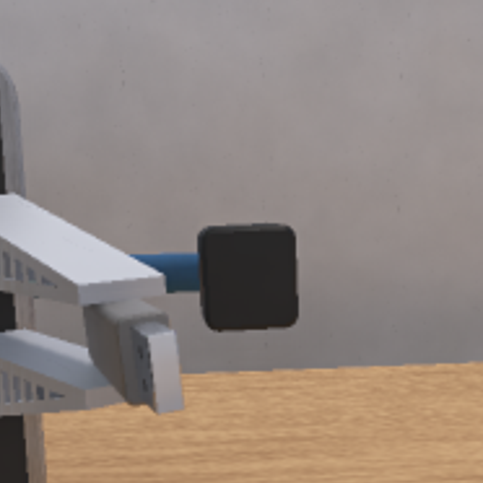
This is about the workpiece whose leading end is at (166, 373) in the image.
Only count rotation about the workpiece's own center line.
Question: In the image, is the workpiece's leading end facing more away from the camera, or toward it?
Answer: toward
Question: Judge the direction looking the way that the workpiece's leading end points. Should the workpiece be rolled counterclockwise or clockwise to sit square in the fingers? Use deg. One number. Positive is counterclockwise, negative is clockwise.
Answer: +4
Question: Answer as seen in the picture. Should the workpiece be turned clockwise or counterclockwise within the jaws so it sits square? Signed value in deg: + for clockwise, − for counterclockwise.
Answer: +4
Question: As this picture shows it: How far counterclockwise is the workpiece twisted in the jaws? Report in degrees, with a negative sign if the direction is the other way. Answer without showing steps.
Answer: +4
